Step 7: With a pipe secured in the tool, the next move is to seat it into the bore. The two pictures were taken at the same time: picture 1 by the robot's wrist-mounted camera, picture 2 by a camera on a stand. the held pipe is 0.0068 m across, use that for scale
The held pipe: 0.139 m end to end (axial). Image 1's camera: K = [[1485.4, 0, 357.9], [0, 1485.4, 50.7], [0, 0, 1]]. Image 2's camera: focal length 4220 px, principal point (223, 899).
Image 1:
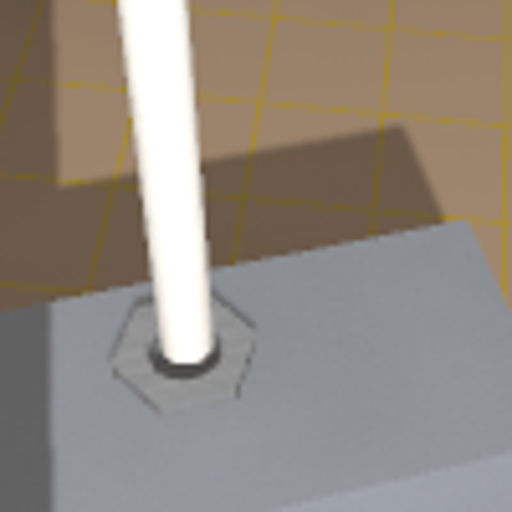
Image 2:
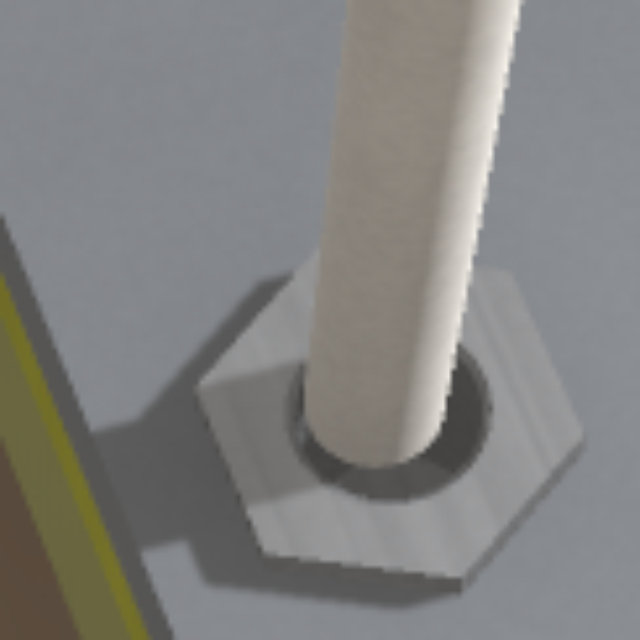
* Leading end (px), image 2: (373, 402)
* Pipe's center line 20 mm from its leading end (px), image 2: (402, 210)
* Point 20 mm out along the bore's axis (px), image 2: (375, 219)
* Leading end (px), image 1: (187, 341)
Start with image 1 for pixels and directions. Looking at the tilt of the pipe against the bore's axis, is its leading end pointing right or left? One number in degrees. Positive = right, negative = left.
1
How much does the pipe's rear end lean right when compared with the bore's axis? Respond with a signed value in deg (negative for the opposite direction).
-1
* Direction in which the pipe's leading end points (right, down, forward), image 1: [-0.03, 0.69, 0.73]
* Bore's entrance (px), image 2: (388, 410)
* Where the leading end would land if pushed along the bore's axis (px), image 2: (374, 406)
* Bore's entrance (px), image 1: (184, 348)
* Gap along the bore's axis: 0.5 mm
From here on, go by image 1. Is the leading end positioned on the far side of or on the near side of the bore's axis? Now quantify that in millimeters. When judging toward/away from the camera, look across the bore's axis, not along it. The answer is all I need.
Far side, 0.6 mm
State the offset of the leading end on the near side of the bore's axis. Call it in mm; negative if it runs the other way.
-0.6
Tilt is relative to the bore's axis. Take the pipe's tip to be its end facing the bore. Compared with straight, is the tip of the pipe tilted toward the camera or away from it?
The tip is tilted 5° away from the camera.
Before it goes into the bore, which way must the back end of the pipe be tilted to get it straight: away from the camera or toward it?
The back end must be tilted 5° away from the camera.
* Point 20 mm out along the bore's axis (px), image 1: (177, 244)
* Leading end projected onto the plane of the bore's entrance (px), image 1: (187, 344)
